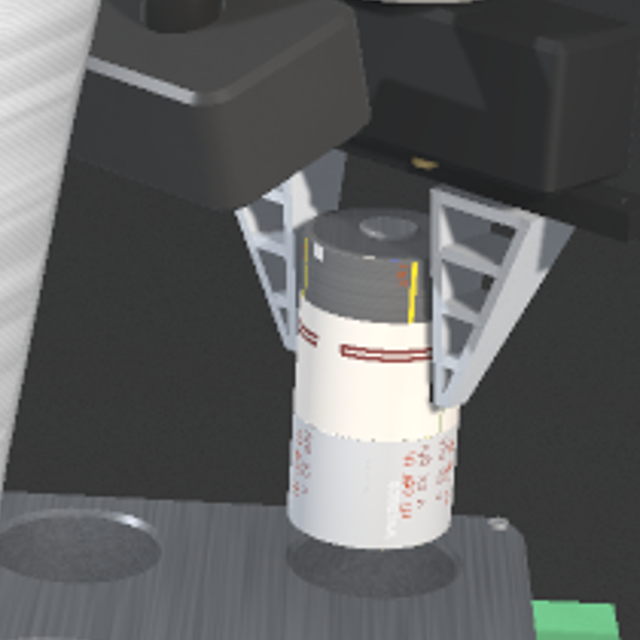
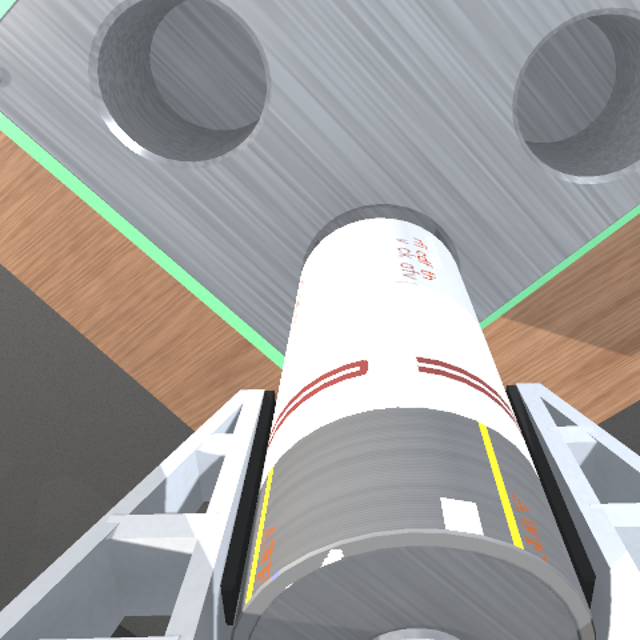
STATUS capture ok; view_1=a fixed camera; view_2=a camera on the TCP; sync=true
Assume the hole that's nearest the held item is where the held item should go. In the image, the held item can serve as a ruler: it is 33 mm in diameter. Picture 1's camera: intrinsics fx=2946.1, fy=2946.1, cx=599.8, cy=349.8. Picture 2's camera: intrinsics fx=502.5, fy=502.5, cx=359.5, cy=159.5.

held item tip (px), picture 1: (369, 516)
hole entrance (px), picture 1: (374, 559)
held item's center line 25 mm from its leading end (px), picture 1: (377, 402)
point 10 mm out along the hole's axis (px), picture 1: (377, 515)
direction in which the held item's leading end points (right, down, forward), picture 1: [-0.09, 0.93, 0.35]
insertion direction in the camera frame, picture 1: [-0.09, 0.93, 0.35]
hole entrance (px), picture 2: (381, 277)
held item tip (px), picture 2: (379, 291)
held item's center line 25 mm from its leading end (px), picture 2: (387, 378)
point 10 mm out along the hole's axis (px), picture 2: (383, 303)
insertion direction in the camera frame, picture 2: [-0.01, -0.30, 0.95]
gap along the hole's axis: 11 mm
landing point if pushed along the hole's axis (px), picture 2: (377, 264)
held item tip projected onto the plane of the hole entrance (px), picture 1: (365, 565)
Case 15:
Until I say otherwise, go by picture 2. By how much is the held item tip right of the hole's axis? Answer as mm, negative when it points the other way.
-1
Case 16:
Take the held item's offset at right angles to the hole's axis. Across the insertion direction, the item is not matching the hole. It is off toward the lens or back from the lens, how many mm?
Toward the lens, 4 mm.
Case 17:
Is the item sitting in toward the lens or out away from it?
in
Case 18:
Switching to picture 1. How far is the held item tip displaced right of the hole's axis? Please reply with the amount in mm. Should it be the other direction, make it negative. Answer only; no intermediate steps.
-2
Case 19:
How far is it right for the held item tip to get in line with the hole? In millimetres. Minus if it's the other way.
2
